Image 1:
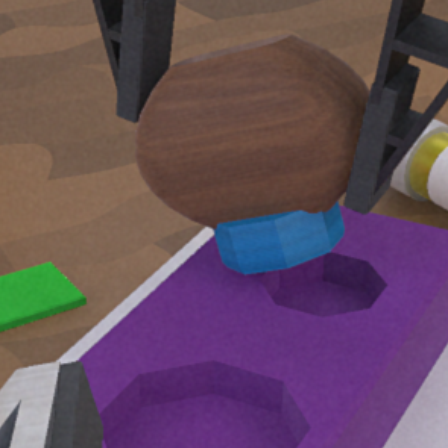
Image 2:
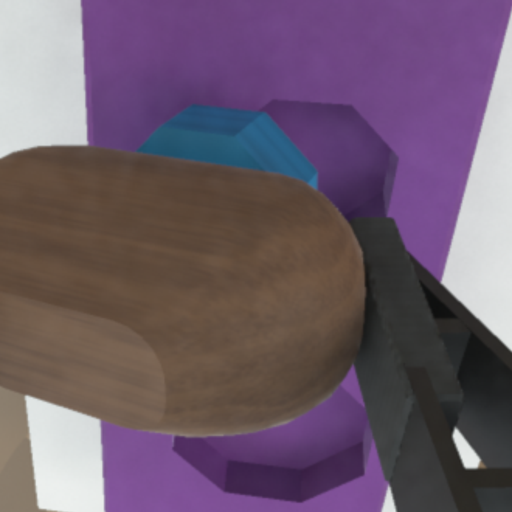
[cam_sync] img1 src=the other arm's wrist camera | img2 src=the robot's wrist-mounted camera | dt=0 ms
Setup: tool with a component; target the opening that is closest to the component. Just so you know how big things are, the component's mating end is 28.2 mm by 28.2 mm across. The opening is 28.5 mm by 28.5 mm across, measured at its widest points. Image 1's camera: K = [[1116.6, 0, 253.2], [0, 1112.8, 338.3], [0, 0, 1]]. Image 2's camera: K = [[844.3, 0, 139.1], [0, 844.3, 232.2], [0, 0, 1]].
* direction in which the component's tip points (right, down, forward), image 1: [0.26, 0.91, 0.33]
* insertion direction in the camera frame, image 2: [0.17, -0.57, 0.80]

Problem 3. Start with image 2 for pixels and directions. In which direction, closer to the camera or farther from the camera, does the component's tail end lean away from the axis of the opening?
closer

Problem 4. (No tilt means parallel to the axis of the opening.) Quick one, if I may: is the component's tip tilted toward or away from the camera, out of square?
Away
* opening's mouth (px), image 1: [323, 282]

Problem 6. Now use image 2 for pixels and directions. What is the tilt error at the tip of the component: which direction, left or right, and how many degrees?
Right, 20°

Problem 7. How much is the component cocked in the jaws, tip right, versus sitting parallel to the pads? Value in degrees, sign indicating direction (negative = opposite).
30
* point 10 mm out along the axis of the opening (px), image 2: [301, 216]

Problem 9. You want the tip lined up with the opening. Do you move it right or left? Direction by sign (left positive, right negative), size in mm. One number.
-10.6

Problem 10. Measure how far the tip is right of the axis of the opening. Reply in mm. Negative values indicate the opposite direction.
-10.6
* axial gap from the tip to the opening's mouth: 5.4 mm
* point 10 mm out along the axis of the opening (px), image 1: [325, 245]
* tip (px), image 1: [285, 251]
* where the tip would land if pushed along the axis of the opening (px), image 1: [284, 270]
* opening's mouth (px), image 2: [302, 181]
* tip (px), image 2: [233, 190]

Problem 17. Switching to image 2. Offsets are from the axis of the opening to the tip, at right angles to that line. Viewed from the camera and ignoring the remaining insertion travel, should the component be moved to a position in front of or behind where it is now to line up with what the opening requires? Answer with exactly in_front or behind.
behind
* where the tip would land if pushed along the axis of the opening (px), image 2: [236, 172]
